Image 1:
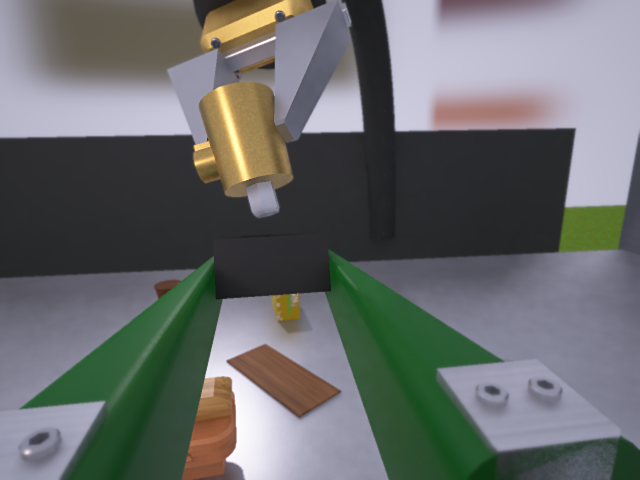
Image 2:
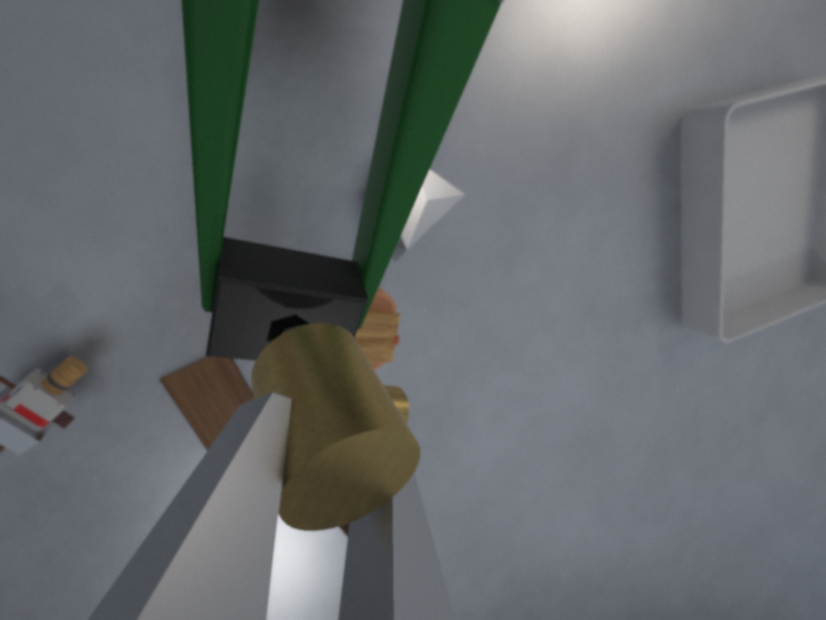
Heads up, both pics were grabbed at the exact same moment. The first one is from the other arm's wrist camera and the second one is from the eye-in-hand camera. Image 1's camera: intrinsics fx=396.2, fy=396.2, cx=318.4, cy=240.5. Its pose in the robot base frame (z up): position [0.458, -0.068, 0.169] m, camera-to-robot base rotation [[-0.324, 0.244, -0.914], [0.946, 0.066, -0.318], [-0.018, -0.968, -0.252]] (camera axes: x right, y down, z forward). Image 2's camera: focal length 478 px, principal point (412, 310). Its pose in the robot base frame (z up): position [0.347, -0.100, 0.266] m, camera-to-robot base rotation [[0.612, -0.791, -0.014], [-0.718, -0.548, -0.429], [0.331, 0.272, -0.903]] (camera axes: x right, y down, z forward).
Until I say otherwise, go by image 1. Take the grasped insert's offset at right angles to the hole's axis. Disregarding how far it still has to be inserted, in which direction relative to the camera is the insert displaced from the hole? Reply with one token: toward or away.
toward
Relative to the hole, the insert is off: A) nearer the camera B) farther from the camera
A
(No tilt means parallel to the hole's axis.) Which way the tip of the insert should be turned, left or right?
It should be turned to the left.
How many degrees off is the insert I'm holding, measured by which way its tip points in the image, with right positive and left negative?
12°
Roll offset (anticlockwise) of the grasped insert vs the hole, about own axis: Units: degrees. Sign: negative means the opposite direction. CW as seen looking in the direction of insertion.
-11
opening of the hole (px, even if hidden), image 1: (268, 238)
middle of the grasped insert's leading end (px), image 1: (267, 214)
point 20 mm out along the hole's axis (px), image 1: (265, 190)
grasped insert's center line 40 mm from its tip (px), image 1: (241, 118)
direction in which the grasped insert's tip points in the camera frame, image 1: [0.27, 0.96, -0.06]
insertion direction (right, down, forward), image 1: [0.07, 0.99, -0.11]
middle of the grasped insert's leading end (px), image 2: (295, 338)
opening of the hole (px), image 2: (290, 333)
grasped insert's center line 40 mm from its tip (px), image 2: (342, 456)
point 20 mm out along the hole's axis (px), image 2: (293, 382)
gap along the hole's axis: 9.0 mm
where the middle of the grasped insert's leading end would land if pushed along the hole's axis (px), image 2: (294, 318)
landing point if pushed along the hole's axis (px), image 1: (268, 237)
